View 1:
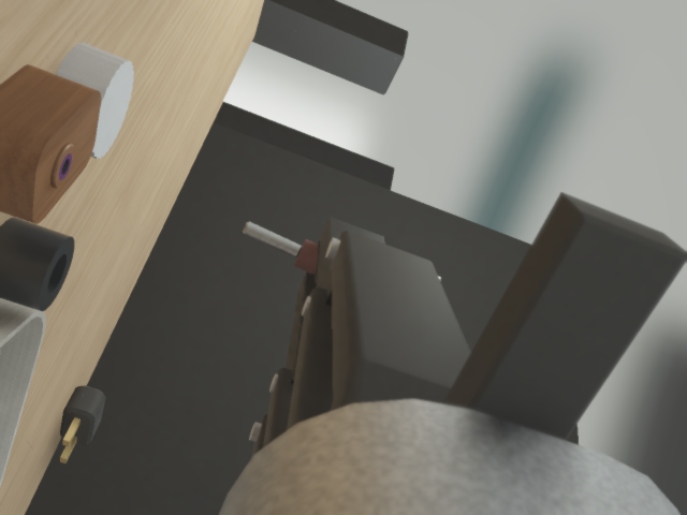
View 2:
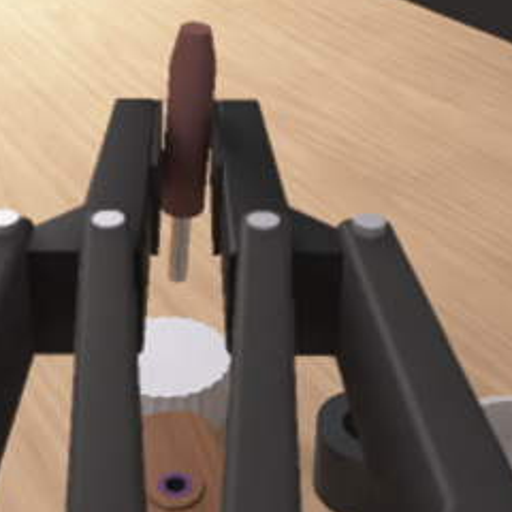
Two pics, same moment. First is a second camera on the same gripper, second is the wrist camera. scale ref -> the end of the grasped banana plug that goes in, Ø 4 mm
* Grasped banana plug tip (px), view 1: (244,226)
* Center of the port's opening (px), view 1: (65,166)
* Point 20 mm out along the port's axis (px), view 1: (135,191)
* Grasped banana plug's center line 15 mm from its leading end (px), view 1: (290,248)
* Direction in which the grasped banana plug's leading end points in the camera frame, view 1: [-0.90, -0.42, -0.09]
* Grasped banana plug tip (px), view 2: (176,279)
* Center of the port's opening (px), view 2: (175,484)
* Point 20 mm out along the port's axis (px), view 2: (175,413)
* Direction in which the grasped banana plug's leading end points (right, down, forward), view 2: [-0.07, 0.87, 0.49]
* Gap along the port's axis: 52.1 mm
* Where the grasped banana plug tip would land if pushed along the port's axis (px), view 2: (176,474)
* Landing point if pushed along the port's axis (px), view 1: (69,163)

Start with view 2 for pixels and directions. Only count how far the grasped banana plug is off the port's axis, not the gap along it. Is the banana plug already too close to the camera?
No

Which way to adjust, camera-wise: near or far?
Near.

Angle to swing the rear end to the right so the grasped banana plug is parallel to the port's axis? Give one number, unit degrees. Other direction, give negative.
-3

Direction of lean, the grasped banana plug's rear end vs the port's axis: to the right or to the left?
Right

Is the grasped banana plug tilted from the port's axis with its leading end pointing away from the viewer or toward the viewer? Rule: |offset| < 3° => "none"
Away

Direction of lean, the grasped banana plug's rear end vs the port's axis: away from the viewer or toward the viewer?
Toward
